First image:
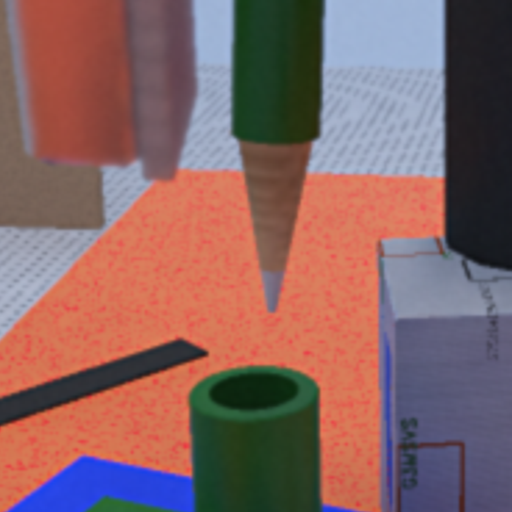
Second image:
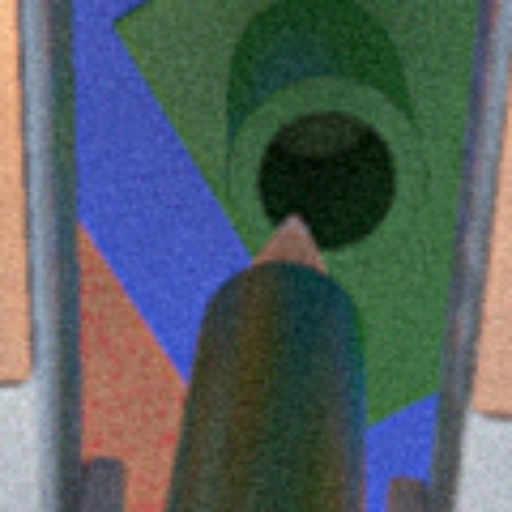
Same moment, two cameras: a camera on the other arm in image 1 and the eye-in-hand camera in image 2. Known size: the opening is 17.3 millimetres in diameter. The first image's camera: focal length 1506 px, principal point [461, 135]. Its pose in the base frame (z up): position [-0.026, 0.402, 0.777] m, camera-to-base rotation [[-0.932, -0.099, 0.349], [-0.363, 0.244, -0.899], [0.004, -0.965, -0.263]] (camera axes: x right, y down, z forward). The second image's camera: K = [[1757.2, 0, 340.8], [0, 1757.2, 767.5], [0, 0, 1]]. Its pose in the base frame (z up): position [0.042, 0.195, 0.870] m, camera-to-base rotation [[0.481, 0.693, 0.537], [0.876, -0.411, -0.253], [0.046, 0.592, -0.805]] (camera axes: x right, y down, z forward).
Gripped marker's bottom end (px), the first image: [271, 311]
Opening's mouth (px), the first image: [254, 390]
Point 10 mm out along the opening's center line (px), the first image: [252, 342]
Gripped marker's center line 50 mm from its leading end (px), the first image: [277, 54]
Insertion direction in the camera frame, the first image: [0.00, 0.96, 0.26]
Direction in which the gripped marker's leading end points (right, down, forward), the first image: [-0.05, 0.97, 0.23]
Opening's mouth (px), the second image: [326, 182]
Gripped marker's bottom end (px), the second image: [294, 224]
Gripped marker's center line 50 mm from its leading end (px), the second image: [276, 406]
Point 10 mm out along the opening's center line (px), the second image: [330, 209]
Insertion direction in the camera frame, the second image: [-0.05, -0.59, 0.80]
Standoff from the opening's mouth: 15.4 mm
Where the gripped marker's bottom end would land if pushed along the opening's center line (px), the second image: [291, 180]
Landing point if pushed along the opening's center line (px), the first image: [274, 385]
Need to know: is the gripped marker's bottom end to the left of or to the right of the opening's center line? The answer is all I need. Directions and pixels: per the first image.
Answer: Right
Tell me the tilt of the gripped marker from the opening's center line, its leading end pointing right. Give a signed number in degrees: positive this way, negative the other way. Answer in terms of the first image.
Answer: -3
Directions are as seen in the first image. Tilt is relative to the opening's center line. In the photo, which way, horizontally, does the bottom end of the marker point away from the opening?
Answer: Left
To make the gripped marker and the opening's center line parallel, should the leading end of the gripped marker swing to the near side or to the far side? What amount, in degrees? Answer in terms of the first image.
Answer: Far side, 1°
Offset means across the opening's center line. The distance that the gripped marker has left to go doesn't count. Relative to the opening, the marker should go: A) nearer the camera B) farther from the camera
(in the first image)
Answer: A
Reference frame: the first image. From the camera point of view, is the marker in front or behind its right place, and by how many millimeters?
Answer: Behind, 2.1 mm
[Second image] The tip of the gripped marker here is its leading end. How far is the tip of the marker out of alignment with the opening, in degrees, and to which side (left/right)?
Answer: 3 degrees, right
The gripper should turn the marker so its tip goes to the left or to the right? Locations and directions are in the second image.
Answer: So the tip goes to the left.
